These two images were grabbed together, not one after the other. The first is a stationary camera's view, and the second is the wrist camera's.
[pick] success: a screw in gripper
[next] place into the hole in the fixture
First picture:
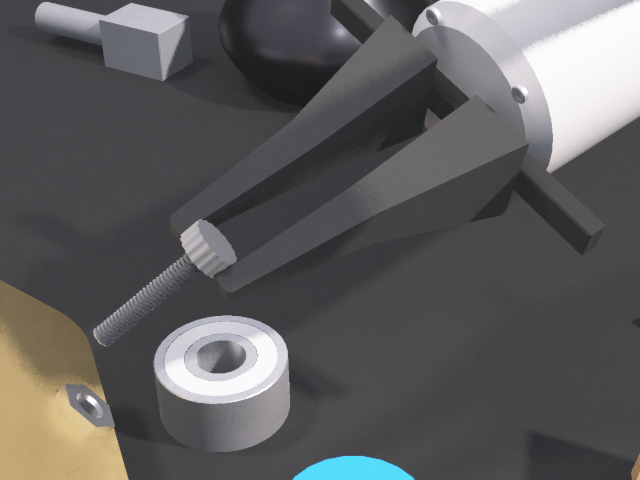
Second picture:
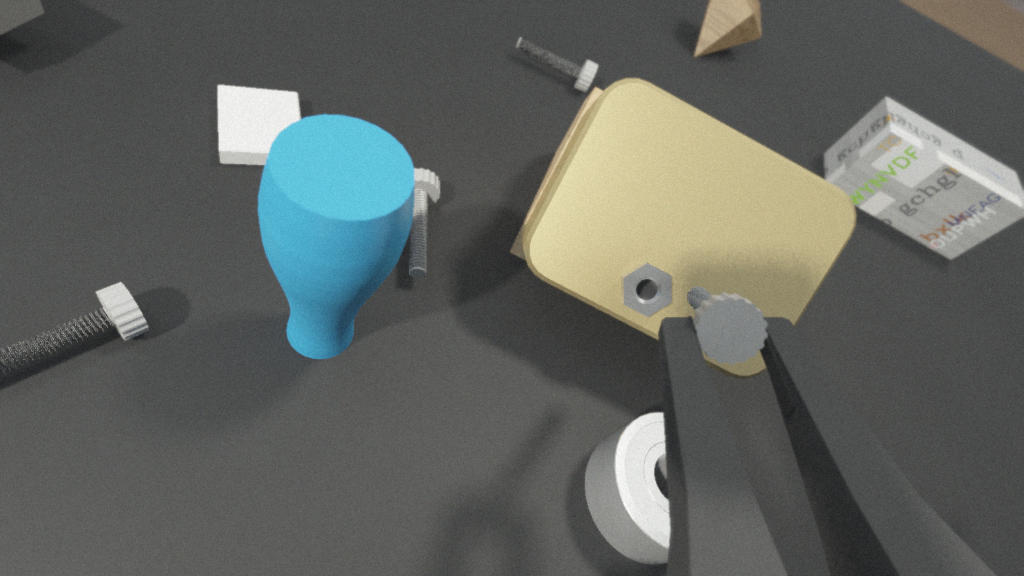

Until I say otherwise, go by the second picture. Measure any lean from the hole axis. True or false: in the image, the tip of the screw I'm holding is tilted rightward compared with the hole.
True

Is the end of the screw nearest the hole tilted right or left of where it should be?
right

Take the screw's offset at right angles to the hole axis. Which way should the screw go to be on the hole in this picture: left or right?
left

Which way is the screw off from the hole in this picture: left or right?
right

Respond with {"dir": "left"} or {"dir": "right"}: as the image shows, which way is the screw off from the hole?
{"dir": "right"}
